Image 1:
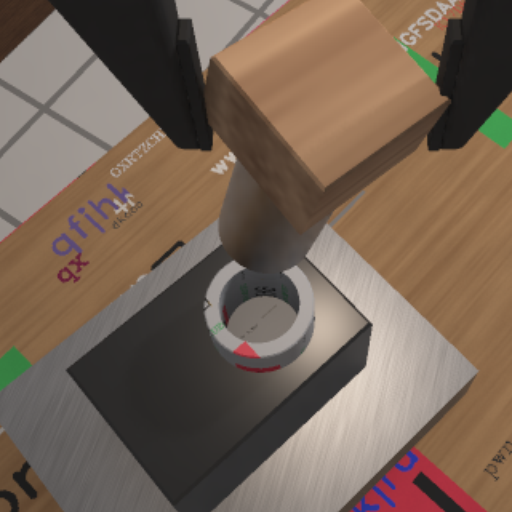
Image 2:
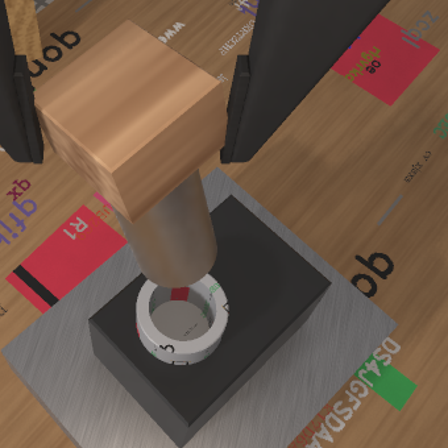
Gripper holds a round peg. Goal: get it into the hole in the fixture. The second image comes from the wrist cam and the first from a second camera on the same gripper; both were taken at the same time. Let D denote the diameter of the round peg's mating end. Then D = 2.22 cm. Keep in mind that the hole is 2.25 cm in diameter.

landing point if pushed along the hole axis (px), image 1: (276, 301)
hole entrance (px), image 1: (259, 303)
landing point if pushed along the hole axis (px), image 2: (168, 309)
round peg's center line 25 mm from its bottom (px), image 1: (286, 184)
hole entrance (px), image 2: (182, 307)
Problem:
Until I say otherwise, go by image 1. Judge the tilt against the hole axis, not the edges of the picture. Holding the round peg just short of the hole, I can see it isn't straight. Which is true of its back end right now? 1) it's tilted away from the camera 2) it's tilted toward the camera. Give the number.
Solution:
2
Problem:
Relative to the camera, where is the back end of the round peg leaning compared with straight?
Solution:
Toward the camera
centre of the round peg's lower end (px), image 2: (176, 250)
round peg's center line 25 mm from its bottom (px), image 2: (159, 202)
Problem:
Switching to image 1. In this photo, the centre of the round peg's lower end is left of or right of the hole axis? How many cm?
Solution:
0.5 cm right
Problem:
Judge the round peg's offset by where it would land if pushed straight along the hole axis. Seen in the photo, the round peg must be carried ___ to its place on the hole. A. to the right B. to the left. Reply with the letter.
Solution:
B
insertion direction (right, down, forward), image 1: [0.00, 0.50, 0.87]
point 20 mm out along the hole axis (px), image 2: (186, 285)
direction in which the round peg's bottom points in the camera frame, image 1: [-0.21, 0.42, 0.88]
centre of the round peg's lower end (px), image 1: (266, 226)
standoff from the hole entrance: 4.8 cm
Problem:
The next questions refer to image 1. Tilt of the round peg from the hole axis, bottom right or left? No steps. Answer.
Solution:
left
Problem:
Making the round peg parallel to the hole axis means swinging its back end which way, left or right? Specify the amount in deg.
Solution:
11° left
